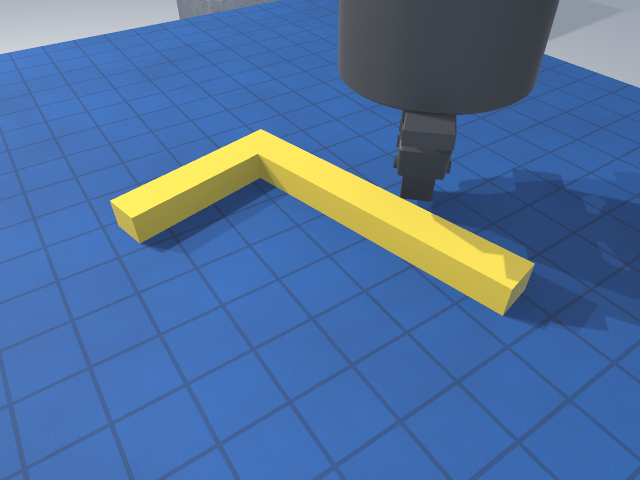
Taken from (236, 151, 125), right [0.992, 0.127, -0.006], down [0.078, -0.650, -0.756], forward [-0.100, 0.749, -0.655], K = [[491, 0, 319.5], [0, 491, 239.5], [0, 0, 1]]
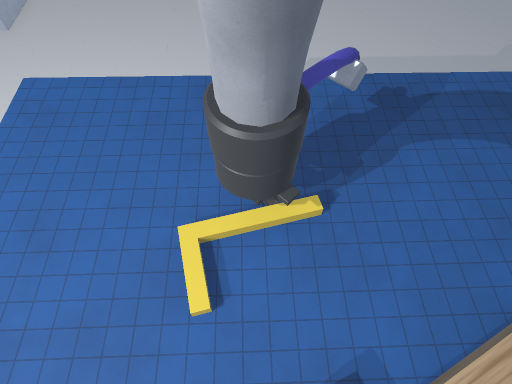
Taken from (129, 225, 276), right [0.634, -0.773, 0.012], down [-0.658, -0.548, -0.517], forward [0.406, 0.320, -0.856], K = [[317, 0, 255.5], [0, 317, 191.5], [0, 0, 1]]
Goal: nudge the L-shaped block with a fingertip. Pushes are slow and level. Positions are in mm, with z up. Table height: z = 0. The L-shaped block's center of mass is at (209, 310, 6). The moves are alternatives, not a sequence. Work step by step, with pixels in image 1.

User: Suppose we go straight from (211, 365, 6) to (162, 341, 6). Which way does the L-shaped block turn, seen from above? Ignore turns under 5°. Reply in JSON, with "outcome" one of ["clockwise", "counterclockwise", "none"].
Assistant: Center of mass: (305, 200)
Path: (326, 135) to (217, 154)
Looking along the push, its line passes 48 mm right of the center of mass.
Pushing on the right turns it counterclockwise.
Answer: {"outcome": "counterclockwise"}

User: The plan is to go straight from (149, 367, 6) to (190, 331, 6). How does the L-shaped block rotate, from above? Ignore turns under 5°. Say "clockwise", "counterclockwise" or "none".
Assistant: Center of mass: (305, 200)
Path: (205, 125) to (270, 169)
Looking along the push, its line passes 3 mm left of the center of mass.
That leaves almost no lever to turn it.
Answer: none
